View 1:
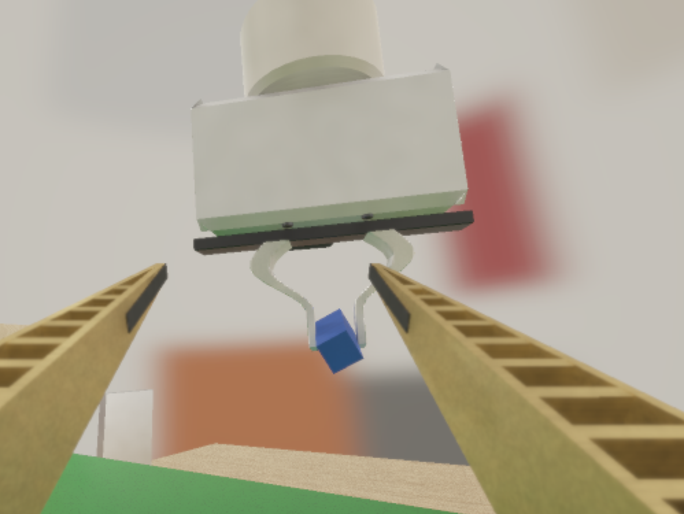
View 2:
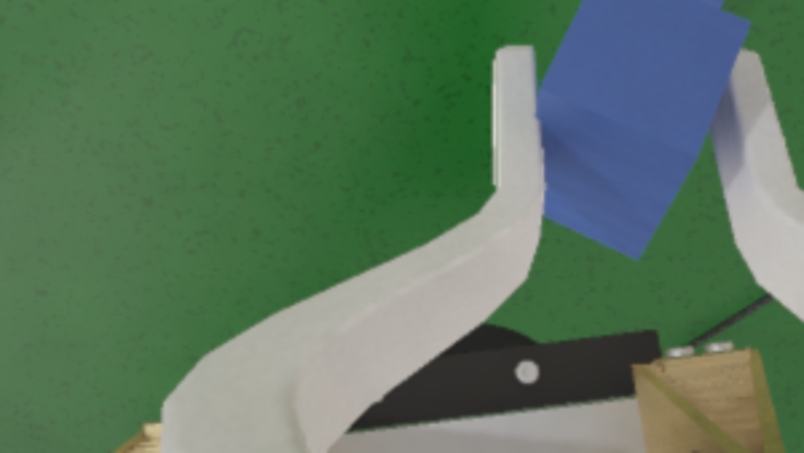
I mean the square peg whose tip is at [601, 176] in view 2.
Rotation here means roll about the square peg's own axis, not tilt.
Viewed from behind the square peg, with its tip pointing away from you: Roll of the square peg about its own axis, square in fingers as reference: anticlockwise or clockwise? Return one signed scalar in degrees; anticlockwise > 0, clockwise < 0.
-26
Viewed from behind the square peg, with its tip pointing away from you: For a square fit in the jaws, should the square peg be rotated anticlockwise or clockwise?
anticlockwise
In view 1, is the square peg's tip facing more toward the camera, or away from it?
toward
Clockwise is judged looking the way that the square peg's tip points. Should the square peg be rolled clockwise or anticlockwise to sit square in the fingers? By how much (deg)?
anticlockwise, 26°
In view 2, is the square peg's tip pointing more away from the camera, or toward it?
away
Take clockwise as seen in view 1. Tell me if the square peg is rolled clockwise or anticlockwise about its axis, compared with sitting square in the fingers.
anticlockwise
